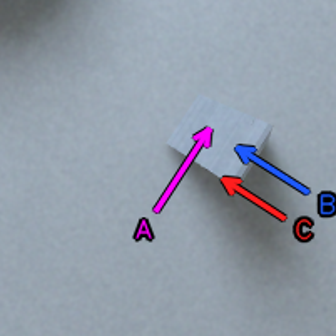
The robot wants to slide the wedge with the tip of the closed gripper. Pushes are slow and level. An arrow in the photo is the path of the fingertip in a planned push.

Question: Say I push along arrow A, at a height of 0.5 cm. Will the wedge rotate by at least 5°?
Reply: Yes
